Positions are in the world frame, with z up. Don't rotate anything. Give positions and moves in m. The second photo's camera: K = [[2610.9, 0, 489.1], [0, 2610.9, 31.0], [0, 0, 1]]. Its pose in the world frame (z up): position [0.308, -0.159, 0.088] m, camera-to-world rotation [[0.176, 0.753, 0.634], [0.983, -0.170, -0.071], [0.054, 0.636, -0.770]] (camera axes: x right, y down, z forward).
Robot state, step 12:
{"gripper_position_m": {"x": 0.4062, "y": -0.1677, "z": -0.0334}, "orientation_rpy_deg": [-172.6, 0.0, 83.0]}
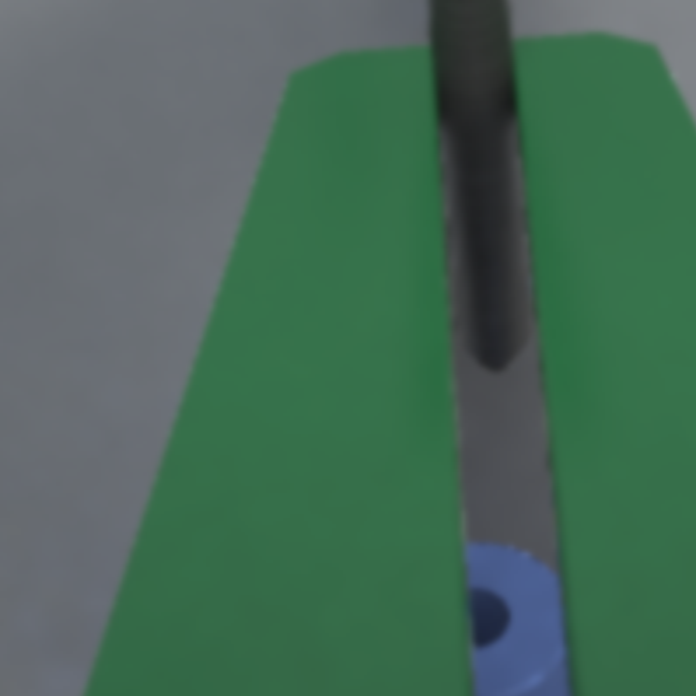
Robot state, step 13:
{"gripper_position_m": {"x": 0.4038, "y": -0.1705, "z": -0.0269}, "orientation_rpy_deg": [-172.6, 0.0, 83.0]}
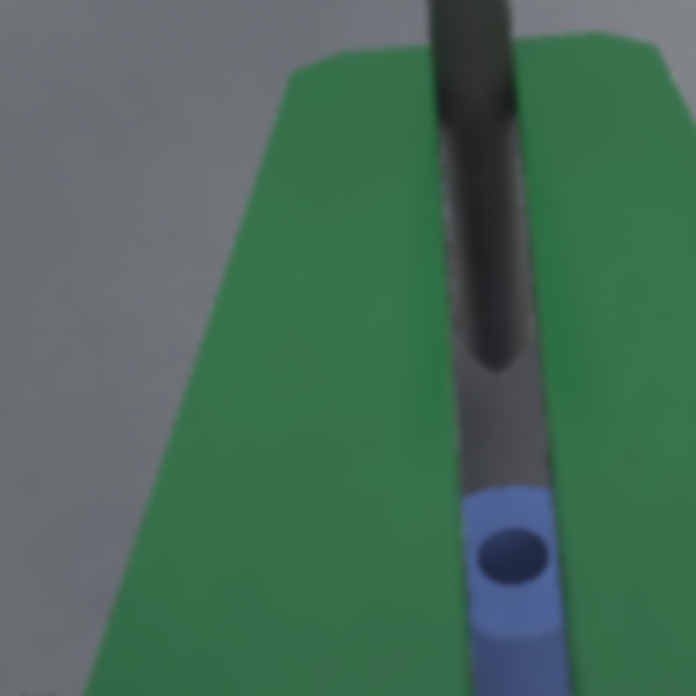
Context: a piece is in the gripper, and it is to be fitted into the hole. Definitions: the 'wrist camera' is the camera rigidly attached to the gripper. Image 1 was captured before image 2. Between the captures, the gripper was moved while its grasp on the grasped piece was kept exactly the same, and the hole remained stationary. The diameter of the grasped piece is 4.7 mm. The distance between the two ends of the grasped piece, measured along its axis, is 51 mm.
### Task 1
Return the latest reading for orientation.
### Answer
[-172.6, 0.0, 83.0]
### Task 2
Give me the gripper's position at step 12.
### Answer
{"x": 0.4062, "y": -0.1677, "z": -0.0334}
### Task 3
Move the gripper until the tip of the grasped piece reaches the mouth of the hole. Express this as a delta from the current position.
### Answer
{"x": 0.0190, "y": -0.0022, "z": 0.0007}
